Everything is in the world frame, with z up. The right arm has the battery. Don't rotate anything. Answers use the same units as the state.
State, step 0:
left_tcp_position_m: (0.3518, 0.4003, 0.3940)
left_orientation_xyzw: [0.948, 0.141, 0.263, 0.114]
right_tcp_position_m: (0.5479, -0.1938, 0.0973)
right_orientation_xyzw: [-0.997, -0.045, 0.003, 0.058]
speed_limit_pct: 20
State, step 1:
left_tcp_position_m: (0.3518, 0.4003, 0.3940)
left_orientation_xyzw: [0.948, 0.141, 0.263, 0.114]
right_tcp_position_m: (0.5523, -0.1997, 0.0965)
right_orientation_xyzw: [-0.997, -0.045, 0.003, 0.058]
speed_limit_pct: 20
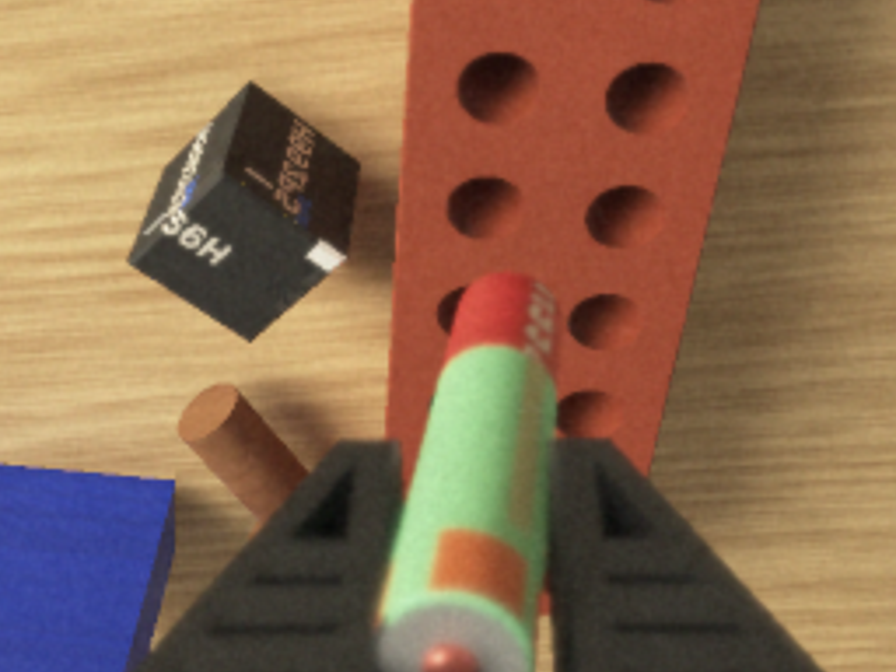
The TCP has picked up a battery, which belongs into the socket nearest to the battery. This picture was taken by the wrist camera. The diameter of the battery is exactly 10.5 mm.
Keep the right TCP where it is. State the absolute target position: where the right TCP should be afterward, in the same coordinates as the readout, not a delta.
(0.5523, -0.1997, 0.0965)
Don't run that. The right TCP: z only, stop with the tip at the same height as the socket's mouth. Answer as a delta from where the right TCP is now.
(0.0000, 0.0000, -0.0399)
